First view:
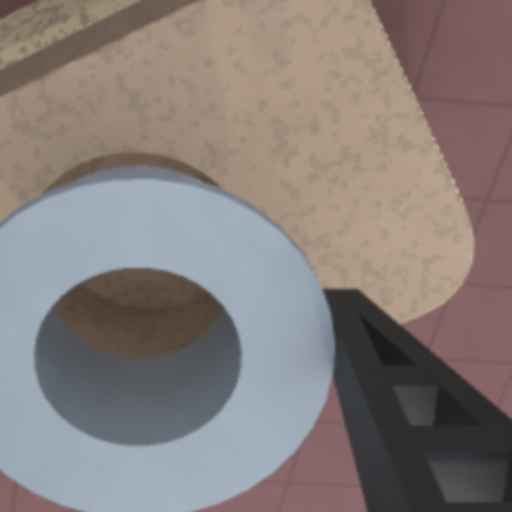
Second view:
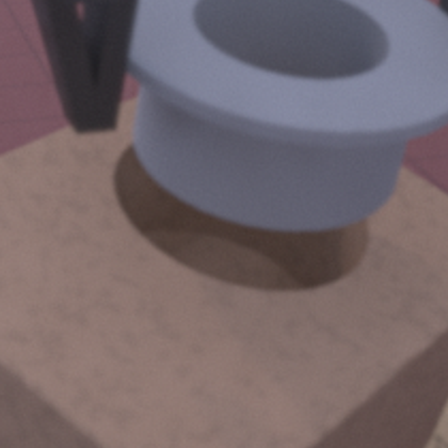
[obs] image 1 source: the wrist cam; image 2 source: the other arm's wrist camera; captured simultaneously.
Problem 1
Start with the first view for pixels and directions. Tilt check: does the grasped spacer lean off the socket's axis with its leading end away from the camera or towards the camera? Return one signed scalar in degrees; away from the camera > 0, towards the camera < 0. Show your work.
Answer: Leading end at x=138, y=281
10 mm back along its center line: x=137, y=321
If it were straight, that would be at x=131, y=317
The difference has a component of 3.1 px away from the camera
At about 6.93 px/mm, that's 3.1 / 6.93 = 0.4 mm
Its tail end leans asin(0.4 / 10) = 2° that way, so its leading end points towards the camera
=> -2
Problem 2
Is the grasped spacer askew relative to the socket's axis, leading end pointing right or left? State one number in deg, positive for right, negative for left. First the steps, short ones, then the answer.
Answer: Leading end at x=138, y=281
10 mm back along its center line: x=137, y=321
If it were straight, that would be at x=131, y=317
The difference has a component of 7.0 px right
At about 7.72 px/mm, that's 7.0 / 7.72 = 0.9 mm
Its tail end leans asin(0.9 / 10) = 5° that way, so its leading end points left
=> -5
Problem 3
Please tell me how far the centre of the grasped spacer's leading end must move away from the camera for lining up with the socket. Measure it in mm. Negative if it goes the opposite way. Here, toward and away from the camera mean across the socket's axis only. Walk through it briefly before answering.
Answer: The first view: leading end at x=138, y=281, socket at x=136, y=264
The second view: leading end at x=266, y=149, socket at x=242, y=201
Let g be the gap along the axis, d the offset away from the first view's camera, and s the offset to the right in the first view
s ≈ 0.6 mm
In the first view it looks 2.3 mm out along the axis: 0.44 g + 0.9 d = 2.3
In the second view it looks 7.5 mm out along the axis: 0.82 g + 0.51 d - 0.25 s = 7.5
Solving: g = 11.1 mm, d = -2.9 mm
=> 2.9
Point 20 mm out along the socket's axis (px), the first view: x=123, y=332
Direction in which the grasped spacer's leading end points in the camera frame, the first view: [0.00, -0.30, 0.95]
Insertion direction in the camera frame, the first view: [0.08, -0.25, 0.97]
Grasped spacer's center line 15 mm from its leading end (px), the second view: x=286, y=50
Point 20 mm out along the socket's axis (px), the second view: x=283, y=81
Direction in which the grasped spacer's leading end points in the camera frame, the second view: [-0.17, 0.87, 0.45]
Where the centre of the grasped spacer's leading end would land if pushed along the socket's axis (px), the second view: x=244, y=215
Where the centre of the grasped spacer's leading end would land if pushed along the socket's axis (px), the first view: x=144, y=248
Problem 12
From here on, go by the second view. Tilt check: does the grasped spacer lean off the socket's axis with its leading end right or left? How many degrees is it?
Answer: Right, 6°
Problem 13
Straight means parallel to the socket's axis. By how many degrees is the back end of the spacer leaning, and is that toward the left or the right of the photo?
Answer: 6°, toward the left.
